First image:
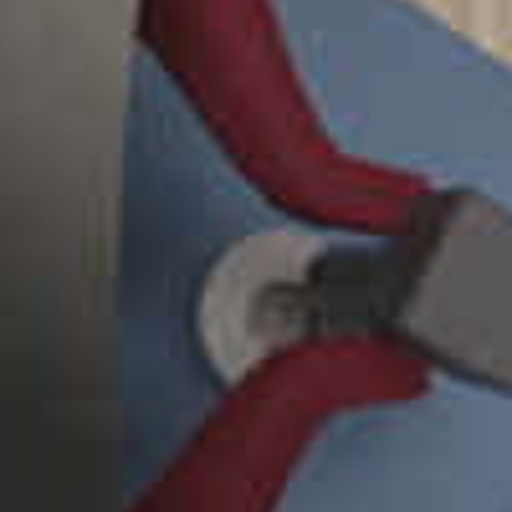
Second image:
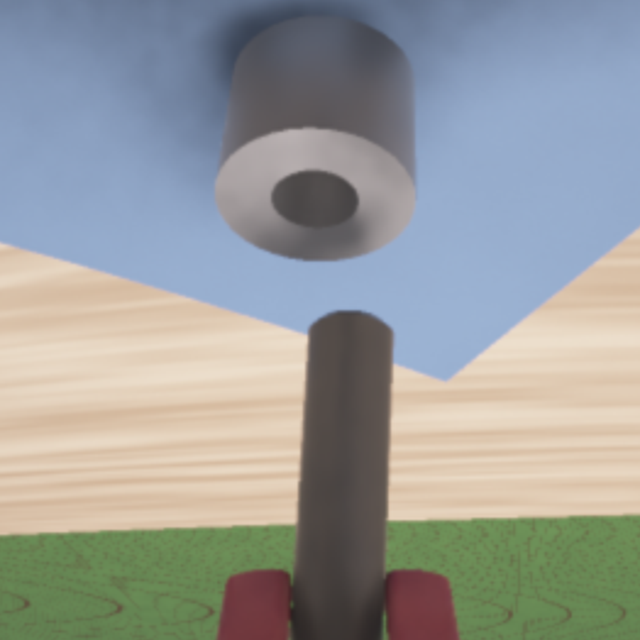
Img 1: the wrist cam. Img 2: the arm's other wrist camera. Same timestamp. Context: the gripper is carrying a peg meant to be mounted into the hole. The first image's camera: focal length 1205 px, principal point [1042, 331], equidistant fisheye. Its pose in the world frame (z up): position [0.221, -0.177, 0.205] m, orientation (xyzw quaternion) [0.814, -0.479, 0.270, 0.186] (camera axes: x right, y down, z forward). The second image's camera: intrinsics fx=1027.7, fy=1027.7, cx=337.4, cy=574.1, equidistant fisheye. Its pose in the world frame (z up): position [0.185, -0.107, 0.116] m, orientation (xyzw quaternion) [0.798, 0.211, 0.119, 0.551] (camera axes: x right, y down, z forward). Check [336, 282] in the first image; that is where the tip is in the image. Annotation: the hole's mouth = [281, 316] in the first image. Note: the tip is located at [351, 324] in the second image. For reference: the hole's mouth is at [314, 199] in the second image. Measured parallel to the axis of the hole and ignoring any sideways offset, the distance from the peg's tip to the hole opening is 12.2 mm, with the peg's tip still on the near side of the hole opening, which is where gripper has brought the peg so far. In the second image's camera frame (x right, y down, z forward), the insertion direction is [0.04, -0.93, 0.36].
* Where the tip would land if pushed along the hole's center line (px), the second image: [355, 238]
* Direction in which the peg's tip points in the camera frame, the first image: [-0.75, -0.05, 0.66]
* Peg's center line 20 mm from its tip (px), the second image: [342, 502]
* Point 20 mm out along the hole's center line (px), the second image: [304, 348]
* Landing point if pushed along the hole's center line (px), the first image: [329, 282]
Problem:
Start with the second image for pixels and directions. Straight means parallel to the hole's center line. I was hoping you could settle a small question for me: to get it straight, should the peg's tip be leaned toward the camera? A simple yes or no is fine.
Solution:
No
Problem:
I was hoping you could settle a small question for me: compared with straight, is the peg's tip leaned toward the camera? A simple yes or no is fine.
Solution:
Yes
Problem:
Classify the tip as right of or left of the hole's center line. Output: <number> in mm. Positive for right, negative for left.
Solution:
+5
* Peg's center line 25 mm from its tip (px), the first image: [396, 286]
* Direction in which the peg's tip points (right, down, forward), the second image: [0.05, -0.98, 0.19]
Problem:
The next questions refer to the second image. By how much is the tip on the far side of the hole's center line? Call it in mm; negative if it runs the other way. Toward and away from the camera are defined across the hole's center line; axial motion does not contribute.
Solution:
+6
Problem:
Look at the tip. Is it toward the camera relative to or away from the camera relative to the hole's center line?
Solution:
Away
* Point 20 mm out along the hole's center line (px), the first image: [286, 322]
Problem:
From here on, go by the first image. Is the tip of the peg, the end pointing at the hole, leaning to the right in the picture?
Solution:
No
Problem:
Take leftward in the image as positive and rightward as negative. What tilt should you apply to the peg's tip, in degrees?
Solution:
-10°
